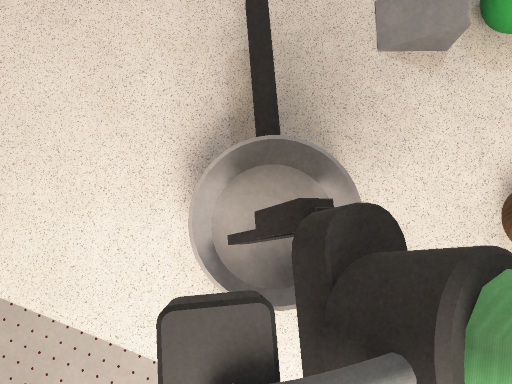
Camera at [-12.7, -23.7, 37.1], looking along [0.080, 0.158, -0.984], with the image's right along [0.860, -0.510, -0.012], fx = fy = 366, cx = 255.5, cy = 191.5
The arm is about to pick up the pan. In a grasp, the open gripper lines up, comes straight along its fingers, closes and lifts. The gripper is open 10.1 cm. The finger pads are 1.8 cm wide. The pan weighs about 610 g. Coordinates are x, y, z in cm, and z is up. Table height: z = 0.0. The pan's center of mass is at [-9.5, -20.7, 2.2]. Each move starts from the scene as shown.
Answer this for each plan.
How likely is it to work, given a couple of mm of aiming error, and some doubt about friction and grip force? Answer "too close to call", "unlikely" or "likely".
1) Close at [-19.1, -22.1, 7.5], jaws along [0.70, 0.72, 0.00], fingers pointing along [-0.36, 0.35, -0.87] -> unlikely
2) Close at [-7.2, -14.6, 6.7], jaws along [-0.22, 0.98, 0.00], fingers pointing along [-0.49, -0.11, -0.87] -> unlikely
